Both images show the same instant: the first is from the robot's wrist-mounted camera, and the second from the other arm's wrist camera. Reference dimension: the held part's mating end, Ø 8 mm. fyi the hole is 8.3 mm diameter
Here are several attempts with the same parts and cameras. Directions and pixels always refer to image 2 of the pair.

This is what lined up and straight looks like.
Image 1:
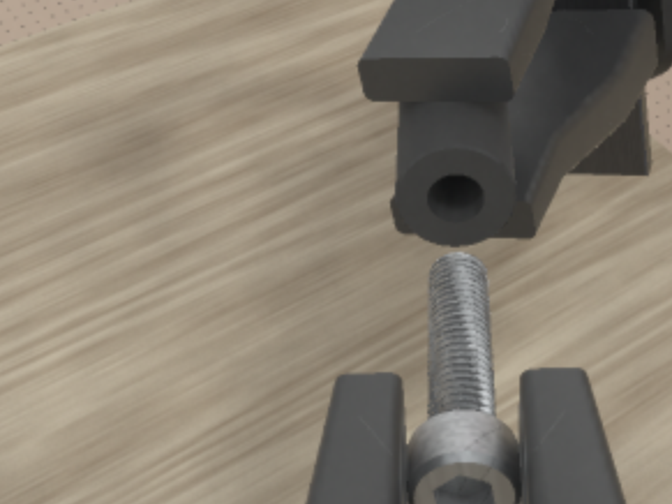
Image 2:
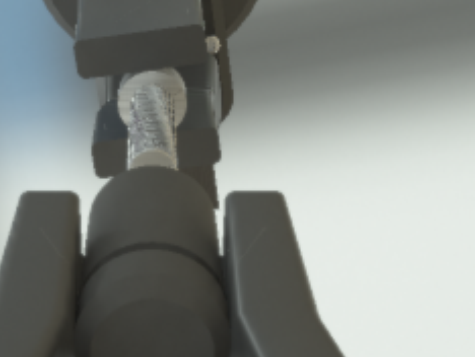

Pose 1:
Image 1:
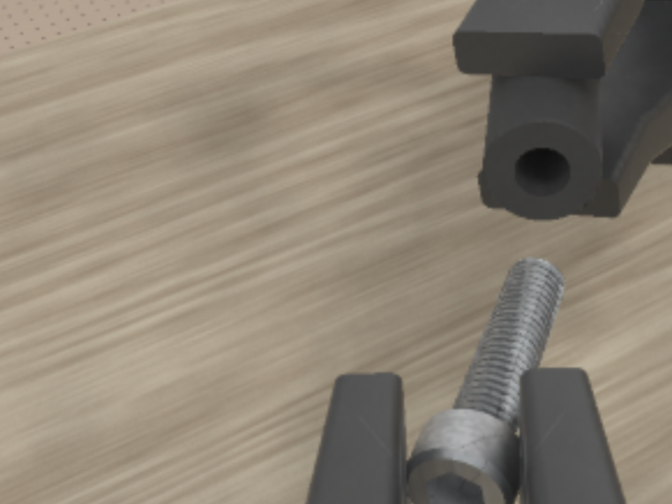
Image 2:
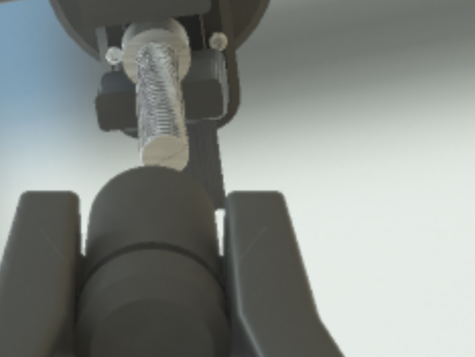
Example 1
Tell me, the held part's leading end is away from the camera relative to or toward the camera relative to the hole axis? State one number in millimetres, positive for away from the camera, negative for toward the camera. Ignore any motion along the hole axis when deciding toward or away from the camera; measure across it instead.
-0.5

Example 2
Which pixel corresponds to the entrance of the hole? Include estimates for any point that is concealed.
[152, 223]

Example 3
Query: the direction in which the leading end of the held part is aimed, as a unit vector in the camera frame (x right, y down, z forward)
[0.03, 0.51, -0.86]

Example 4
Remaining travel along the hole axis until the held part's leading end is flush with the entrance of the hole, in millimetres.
23.8 mm
